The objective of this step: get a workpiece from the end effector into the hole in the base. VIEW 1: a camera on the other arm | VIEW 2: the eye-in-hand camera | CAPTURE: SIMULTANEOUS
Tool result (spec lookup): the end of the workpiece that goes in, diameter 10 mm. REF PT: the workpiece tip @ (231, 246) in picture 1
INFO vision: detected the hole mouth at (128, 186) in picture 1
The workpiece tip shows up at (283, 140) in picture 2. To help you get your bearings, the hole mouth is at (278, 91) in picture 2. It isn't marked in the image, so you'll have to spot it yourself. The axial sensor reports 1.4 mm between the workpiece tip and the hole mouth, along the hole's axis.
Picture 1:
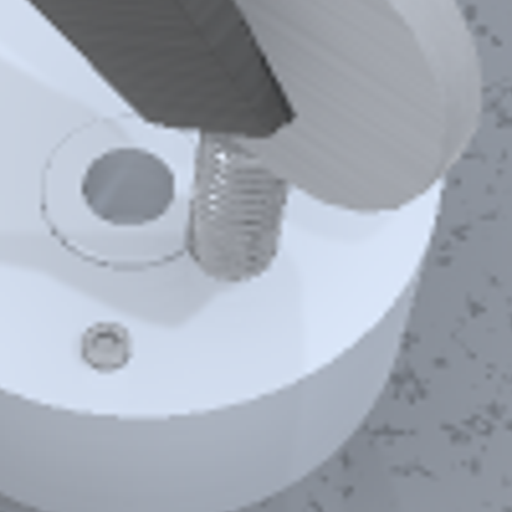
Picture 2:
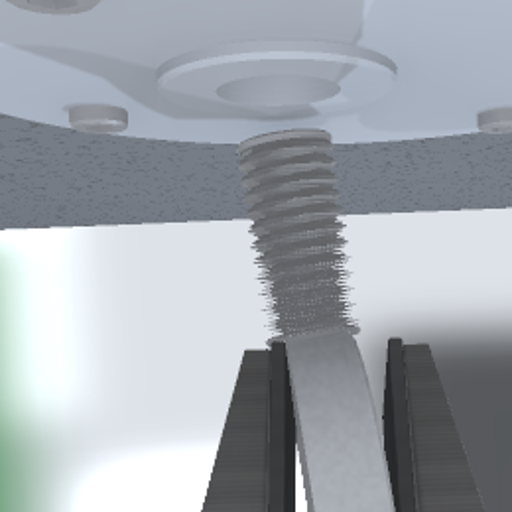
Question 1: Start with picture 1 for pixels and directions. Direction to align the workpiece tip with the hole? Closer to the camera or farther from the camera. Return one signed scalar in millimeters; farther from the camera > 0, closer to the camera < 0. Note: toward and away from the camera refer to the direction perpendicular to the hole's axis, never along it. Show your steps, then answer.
Picture 1: tip at (231, 246), hole at (128, 186)
Picture 2: tip at (283, 140), hole at (278, 91)
Let g be the gap along the axis, d the offset away from picture 1's camera, and s the offset to the right in picture 1
s ≈ 11.5 mm
In picture 1 it looks -6.3 mm out along the axis: 0.55 g + 0.83 d - 0.04 s = -6.3
In picture 2 it looks 4.7 mm out along the axis: 0.97 g - 0.14 d + 0.19 s = 4.7
Solving: g = 1.4 mm, d = -8.0 mm
Final answer: +8.0
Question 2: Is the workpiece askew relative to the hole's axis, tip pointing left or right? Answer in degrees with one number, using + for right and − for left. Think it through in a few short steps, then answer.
Tip at (231, 246)
30 mm back along its center line: (262, 52)
If it were straight, that would be at (248, 75)
The difference has a component of 13.2 px right
At about 10.74 px/mm, that's 13.2 / 10.74 = 1.2 mm
Its back end leans asin(1.2 / 30) = 2° that way, so its tip points left
Final answer: -2
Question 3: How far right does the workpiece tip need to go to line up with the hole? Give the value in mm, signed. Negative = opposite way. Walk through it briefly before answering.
Tip at (231, 246), hole at (128, 186)
Gap along the axis ≈ 1.4 mm
Pushed straight in, it lands at (230, 253)
Its miss has a component of 104.8 px right
Scale that way ≈ 9.14 px/mm
Offset = 104.8 / 9.14 = 11.5 mm
Final answer: -11.5
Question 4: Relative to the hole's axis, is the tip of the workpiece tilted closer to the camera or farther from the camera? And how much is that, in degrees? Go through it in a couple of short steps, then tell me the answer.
If it were straight, the workpiece would be seen about 32° from end-on
It's seen about 38° from end-on
Its back end leans 38 - 32 = 6° farther from the camera, so its tip points closer to the camera
Final answer: closer, 6 deg
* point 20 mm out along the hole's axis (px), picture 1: (129, 76)
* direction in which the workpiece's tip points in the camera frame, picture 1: [-0.06, 0.53, 0.85]
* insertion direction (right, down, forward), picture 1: [-0.01, 0.45, 0.89]
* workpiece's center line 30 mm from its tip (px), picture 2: (328, 437)
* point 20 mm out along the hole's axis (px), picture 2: (290, 333)
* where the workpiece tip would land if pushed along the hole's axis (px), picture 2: (283, 126)
